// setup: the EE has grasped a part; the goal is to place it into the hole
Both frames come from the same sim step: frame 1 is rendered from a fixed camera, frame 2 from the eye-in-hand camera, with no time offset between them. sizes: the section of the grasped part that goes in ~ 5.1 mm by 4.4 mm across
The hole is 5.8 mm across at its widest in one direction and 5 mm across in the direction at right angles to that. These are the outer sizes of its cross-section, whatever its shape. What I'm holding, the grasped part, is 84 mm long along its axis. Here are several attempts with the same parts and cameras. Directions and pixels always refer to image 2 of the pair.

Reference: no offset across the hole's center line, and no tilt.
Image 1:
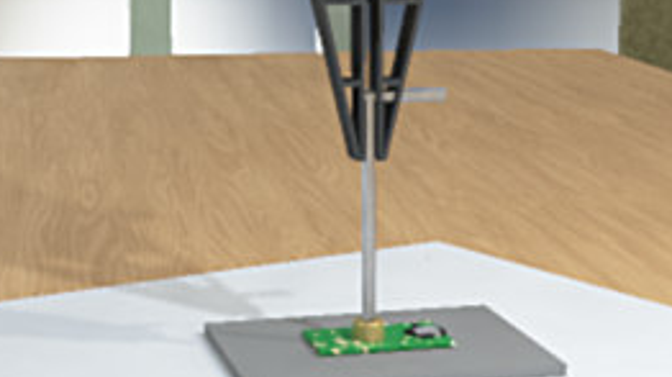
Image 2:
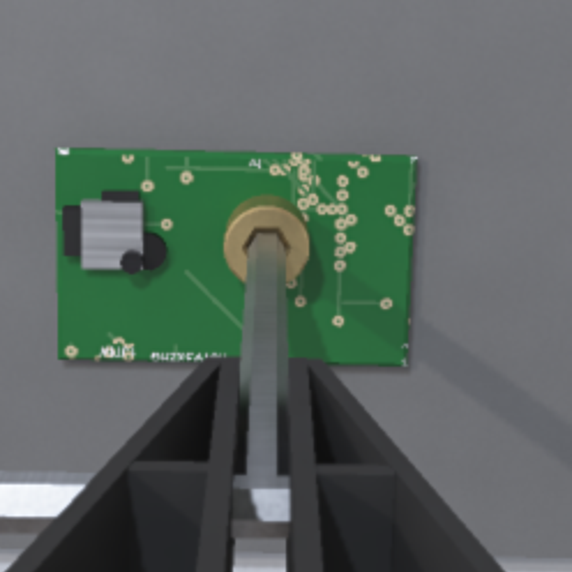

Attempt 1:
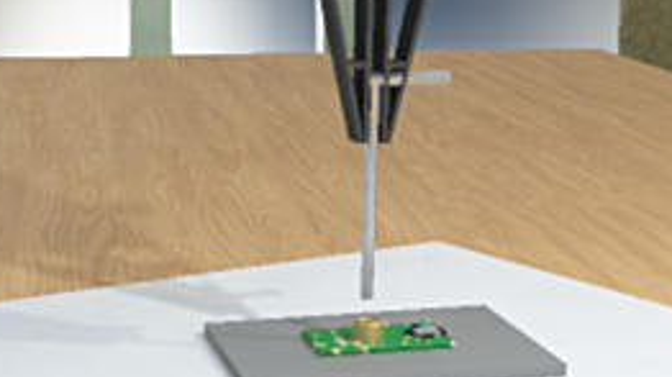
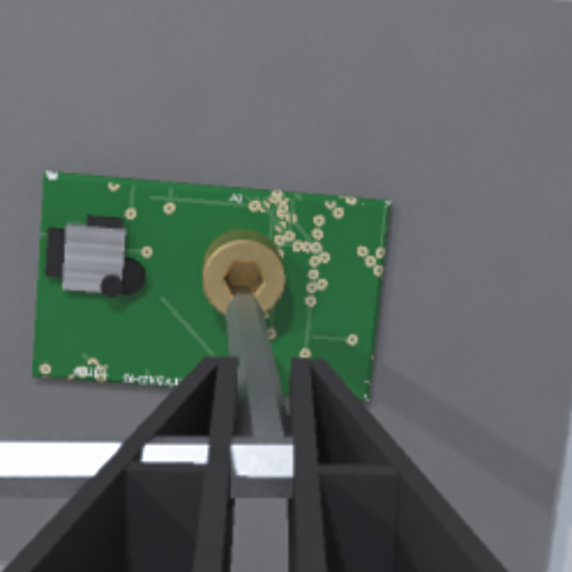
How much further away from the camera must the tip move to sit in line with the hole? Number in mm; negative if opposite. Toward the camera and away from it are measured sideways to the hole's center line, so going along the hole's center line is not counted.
-2.1
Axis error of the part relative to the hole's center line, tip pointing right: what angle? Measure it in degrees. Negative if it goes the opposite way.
-1
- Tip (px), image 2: (244, 309)
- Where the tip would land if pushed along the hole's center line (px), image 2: (243, 295)
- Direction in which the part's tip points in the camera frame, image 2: [-0.06, -0.11, 0.99]

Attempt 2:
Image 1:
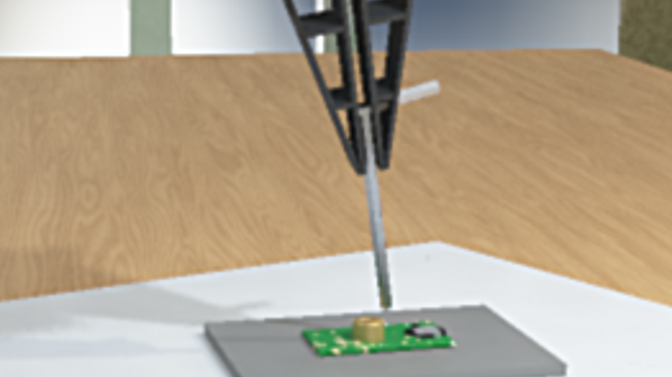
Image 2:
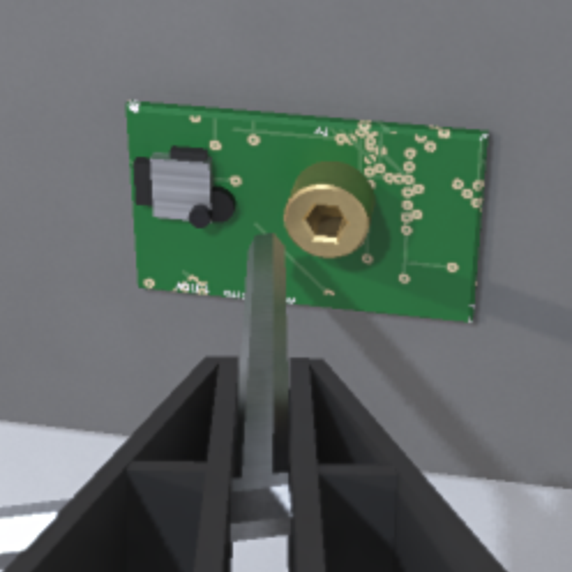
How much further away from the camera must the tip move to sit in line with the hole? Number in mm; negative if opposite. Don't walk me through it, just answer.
-4.7
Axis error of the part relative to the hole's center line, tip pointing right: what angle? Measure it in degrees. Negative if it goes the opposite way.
-5
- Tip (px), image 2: (266, 248)
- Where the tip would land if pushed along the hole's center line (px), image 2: (271, 234)
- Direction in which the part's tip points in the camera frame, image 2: [-0.01, -0.25, 0.97]

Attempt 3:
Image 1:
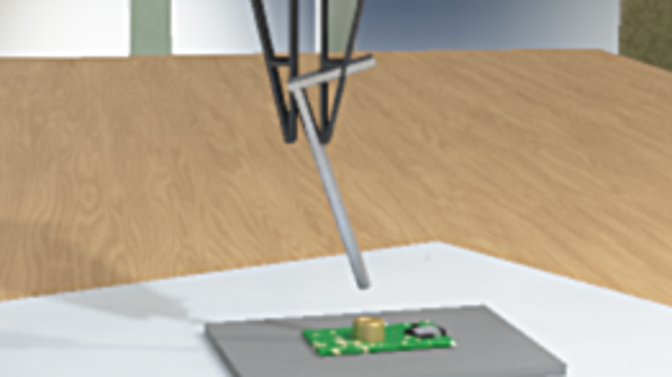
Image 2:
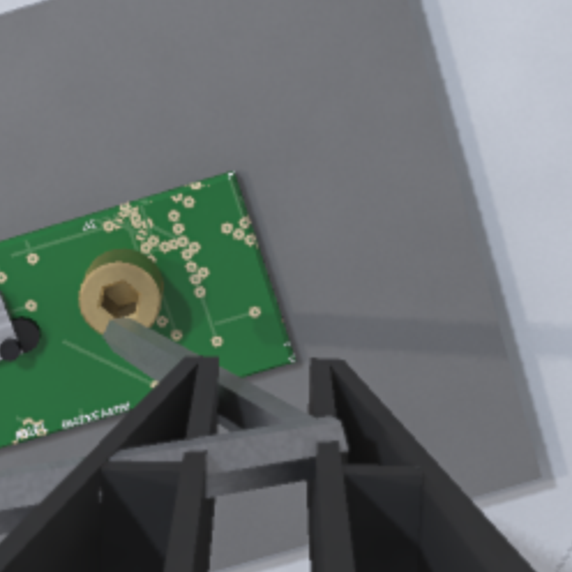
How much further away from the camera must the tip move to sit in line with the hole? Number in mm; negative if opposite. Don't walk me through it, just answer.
-0.2
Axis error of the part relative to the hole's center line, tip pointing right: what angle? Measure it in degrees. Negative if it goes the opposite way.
-12
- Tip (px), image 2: (120, 333)
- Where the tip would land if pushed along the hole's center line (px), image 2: (127, 305)
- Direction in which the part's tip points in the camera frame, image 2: [-0.31, -0.05, 0.95]
